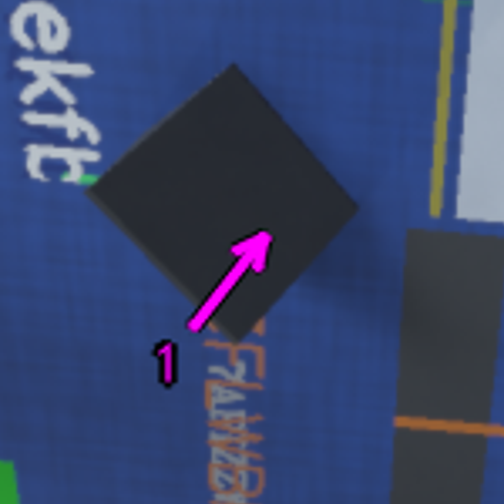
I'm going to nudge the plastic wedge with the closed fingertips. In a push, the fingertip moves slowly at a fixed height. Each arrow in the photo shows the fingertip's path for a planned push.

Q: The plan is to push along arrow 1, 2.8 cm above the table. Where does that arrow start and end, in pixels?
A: From [194, 326] to [263, 237]

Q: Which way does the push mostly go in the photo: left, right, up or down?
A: up

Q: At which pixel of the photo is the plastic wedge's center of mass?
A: [227, 200]

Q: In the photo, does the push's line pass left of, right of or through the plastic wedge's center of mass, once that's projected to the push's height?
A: Right of it

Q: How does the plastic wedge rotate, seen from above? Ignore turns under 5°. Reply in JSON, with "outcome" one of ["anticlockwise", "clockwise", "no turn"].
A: {"outcome": "anticlockwise"}
